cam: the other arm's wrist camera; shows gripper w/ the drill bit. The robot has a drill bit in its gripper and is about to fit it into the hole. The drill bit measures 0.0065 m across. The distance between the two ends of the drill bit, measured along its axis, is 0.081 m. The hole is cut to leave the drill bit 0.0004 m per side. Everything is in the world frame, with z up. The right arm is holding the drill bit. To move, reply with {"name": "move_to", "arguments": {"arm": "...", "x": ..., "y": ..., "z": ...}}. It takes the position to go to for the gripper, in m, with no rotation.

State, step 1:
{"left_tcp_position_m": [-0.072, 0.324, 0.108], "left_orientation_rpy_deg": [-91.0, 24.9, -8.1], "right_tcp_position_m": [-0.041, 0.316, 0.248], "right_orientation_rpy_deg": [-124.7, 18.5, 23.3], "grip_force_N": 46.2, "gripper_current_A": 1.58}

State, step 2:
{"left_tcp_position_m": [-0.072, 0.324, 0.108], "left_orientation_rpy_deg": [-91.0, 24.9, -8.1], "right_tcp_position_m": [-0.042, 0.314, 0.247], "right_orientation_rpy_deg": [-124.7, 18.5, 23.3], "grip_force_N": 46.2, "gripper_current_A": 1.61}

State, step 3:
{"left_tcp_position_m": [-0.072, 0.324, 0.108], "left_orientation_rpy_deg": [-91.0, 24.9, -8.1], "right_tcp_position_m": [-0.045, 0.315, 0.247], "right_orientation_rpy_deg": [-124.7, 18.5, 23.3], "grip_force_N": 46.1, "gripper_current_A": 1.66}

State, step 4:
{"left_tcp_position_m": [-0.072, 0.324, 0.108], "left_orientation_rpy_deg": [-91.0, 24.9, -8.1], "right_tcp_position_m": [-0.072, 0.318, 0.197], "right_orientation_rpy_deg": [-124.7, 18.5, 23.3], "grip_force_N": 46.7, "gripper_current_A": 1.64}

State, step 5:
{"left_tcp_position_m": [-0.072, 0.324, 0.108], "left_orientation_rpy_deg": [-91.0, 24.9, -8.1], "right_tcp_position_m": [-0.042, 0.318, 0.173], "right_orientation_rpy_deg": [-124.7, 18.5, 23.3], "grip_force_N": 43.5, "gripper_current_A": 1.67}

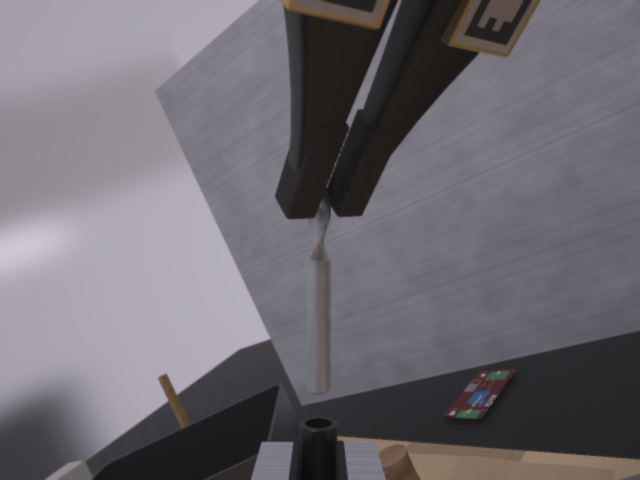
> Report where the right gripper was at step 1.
[-0.041, 0.316, 0.248]
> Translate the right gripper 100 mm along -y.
{"name": "move_to", "arguments": {"arm": "right", "x": -0.042, "y": 0.218, "z": 0.173}}
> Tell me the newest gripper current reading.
1.67 A
